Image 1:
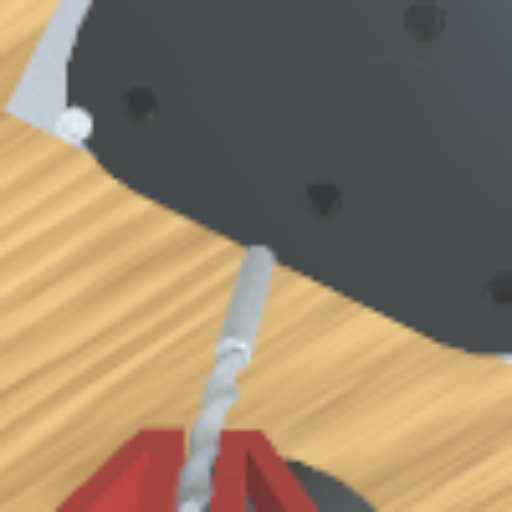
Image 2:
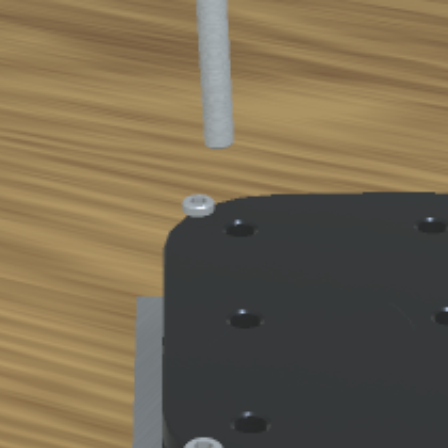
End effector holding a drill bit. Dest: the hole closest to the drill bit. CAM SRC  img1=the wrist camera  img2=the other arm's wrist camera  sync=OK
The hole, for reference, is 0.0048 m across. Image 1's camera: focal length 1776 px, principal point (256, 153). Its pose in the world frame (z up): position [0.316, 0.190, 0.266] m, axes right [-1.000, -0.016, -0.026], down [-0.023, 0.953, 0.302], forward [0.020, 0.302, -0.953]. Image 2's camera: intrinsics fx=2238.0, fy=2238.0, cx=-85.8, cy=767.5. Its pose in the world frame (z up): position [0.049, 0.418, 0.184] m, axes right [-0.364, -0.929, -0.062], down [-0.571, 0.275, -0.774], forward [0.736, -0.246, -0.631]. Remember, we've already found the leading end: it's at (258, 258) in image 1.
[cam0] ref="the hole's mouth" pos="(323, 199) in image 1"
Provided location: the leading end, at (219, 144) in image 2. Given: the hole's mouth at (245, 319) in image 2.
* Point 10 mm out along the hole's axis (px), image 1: (324, 222)
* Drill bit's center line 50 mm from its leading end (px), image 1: (206, 447)
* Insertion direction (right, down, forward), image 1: [0.03, -0.30, 0.95]
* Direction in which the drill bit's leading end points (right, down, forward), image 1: [0.11, -0.34, 0.93]
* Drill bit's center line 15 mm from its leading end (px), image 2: (213, 41)
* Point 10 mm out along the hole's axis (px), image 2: (247, 256)
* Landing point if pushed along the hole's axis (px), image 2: (215, 294)
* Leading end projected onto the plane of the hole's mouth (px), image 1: (262, 199)
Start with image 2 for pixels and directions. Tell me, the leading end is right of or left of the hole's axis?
Left
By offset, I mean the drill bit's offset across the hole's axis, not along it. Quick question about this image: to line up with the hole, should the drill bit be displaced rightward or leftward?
It should be displaced rightward.
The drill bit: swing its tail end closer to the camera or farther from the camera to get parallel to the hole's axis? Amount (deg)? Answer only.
Closer, 3 degrees
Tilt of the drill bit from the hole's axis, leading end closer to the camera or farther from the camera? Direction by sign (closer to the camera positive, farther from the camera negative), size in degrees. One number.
3
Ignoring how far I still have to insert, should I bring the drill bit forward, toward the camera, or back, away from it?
I should bring it forward.
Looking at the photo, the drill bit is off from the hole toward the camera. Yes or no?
No
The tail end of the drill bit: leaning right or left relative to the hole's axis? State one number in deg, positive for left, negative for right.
5
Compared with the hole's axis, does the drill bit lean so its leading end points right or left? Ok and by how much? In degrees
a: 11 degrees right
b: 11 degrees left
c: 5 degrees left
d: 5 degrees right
d
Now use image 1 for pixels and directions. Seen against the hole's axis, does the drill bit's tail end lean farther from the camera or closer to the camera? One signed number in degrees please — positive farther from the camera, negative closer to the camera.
3
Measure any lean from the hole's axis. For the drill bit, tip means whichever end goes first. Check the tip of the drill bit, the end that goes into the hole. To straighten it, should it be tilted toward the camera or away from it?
Away from it
